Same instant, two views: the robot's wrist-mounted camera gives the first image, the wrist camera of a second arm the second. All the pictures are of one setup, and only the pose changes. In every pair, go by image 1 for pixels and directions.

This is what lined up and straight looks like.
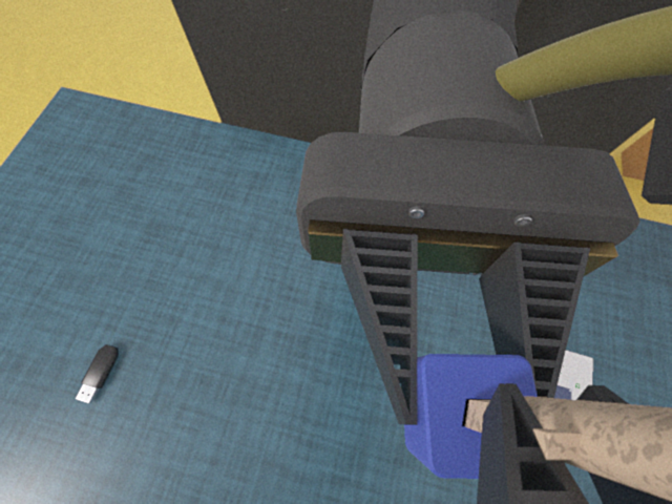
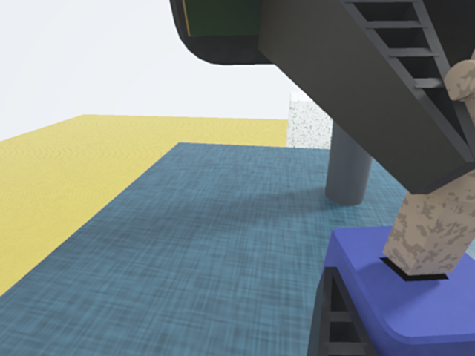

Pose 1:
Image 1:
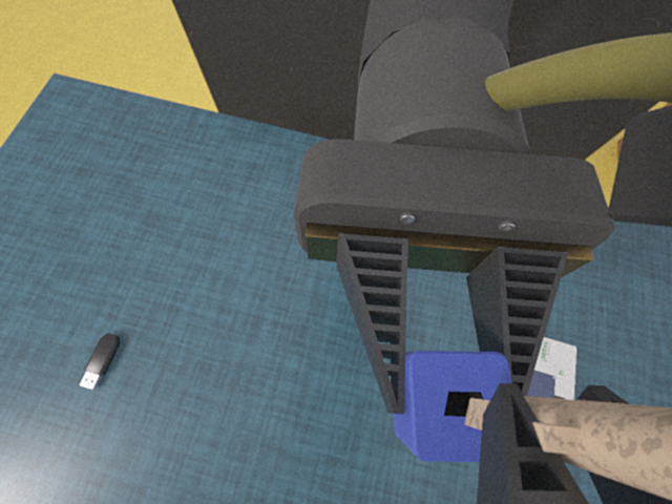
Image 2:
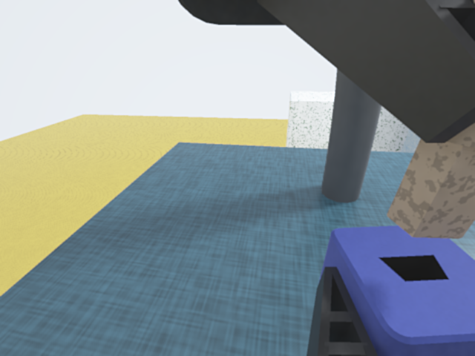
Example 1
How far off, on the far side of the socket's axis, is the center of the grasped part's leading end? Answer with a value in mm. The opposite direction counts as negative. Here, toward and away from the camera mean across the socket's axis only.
1.5
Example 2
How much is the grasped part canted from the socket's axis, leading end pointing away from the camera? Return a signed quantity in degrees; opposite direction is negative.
1
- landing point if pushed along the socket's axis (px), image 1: (470, 408)
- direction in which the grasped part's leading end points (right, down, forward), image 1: [-0.01, 0.36, 0.93]

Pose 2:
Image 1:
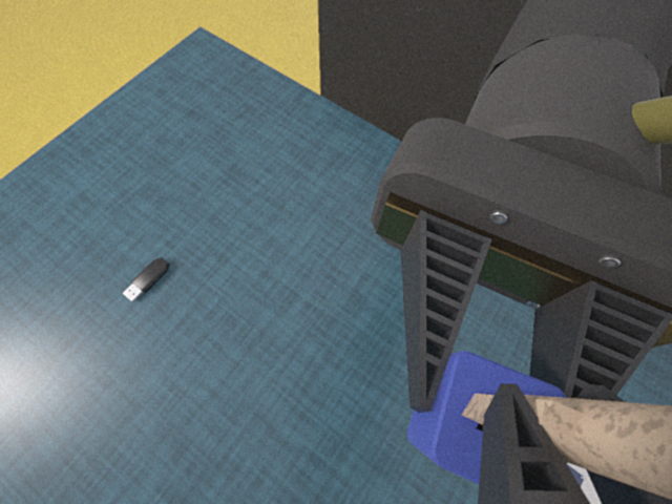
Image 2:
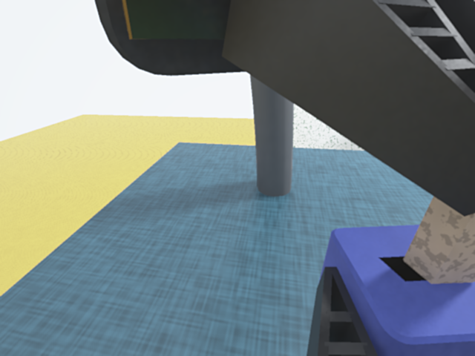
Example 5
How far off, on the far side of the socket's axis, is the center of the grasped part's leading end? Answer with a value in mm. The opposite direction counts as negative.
-4.2
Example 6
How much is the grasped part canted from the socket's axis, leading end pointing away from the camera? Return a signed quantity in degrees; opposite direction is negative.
0
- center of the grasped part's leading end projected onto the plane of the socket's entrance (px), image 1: (488, 413)
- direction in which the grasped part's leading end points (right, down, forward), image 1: [-0.01, 0.36, 0.93]

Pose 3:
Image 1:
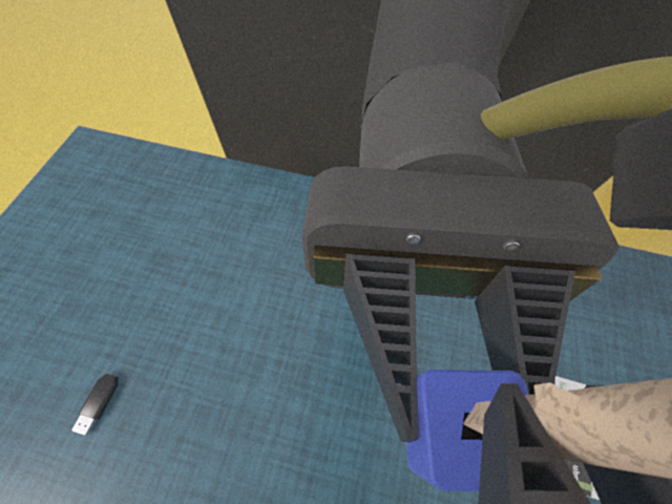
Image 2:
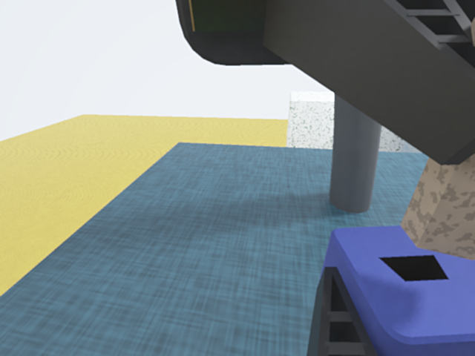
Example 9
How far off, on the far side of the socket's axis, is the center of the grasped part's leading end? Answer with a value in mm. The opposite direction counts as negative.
-1.4
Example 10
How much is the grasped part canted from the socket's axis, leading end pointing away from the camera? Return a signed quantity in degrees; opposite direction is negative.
0
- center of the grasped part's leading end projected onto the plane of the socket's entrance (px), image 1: (478, 423)
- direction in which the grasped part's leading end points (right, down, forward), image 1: [-0.01, 0.45, 0.89]

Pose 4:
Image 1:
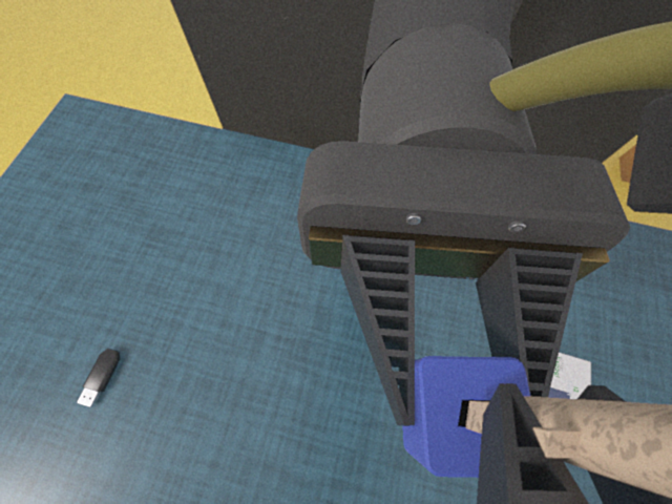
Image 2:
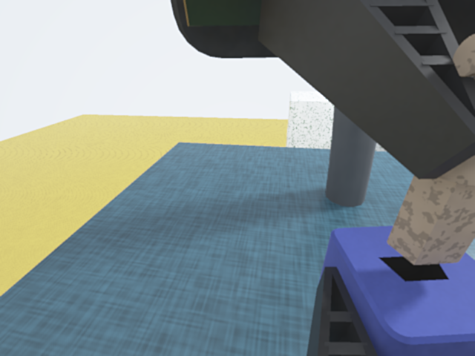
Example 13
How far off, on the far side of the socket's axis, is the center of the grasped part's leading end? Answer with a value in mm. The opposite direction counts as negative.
0.0
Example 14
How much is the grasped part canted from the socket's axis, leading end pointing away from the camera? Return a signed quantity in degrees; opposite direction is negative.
0
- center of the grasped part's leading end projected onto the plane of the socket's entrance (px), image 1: (481, 413)
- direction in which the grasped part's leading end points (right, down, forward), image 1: [-0.01, 0.38, 0.93]

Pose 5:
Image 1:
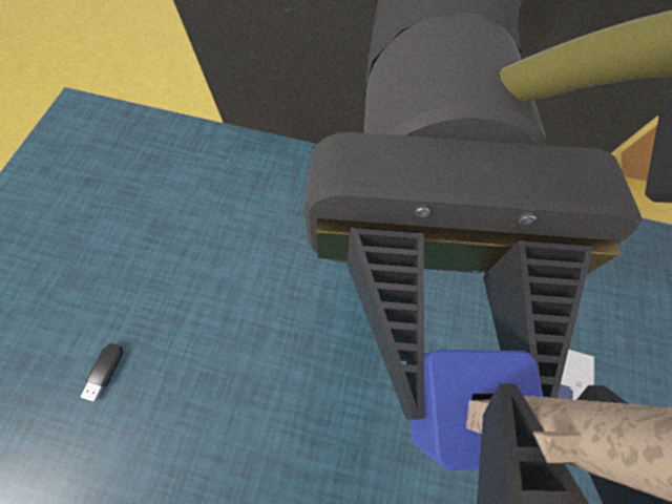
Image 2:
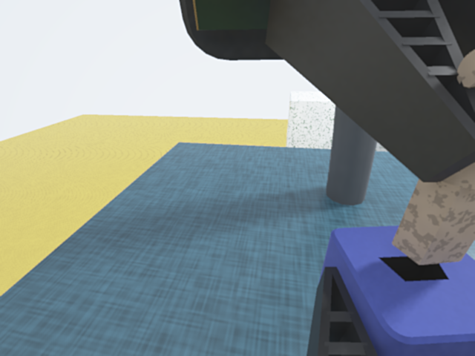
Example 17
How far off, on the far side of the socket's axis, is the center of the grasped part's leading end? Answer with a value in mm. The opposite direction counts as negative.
-2.3
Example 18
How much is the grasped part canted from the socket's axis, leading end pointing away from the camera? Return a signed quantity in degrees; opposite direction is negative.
0
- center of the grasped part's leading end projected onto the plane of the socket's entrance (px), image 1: (483, 412)
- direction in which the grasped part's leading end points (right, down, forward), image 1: [-0.01, 0.36, 0.93]
